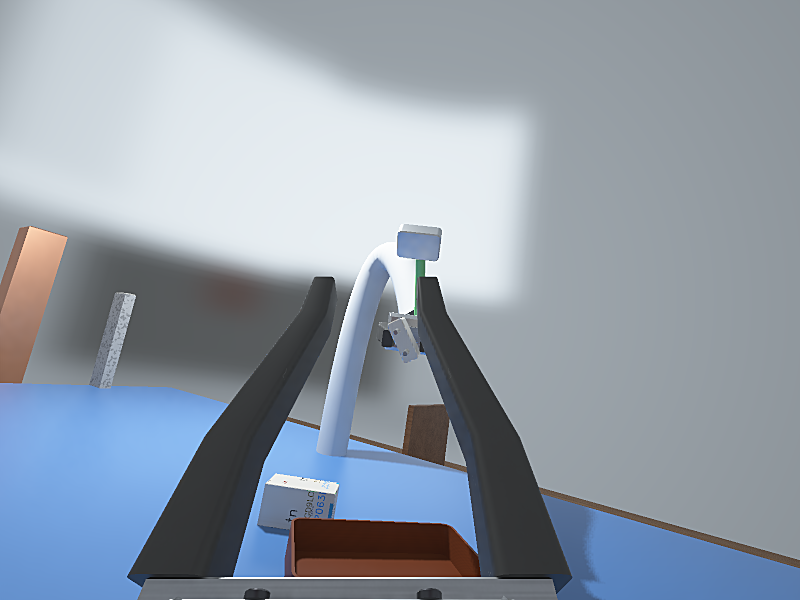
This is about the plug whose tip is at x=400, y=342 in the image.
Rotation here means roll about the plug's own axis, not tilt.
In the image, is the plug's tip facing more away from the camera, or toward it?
toward

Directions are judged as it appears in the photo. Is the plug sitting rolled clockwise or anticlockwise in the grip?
anticlockwise
